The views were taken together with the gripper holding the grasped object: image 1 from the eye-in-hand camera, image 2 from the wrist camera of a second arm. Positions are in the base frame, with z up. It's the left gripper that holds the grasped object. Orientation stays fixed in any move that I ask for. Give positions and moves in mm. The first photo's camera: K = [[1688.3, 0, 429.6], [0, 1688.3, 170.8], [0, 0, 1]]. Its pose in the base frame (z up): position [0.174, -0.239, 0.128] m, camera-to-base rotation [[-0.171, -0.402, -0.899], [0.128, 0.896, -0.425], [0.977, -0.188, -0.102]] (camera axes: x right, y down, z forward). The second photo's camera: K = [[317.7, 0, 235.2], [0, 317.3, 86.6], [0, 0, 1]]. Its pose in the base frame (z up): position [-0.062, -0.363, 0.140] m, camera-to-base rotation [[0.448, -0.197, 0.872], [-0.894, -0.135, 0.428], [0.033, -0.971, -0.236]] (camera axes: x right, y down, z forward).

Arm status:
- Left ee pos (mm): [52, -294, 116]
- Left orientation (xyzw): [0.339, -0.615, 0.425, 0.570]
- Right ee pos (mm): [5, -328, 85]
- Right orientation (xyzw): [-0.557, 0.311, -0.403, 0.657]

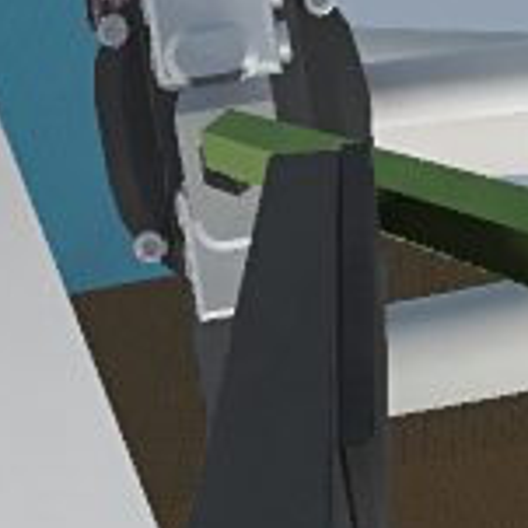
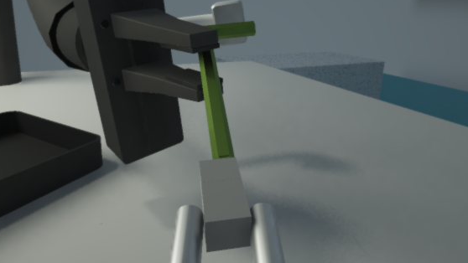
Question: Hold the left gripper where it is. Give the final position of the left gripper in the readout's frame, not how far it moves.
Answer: [52, -294, 116]
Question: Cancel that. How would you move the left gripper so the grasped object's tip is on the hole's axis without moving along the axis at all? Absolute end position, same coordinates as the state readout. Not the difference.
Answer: [51, -292, 116]
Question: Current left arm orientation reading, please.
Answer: [0.339, -0.615, 0.425, 0.570]
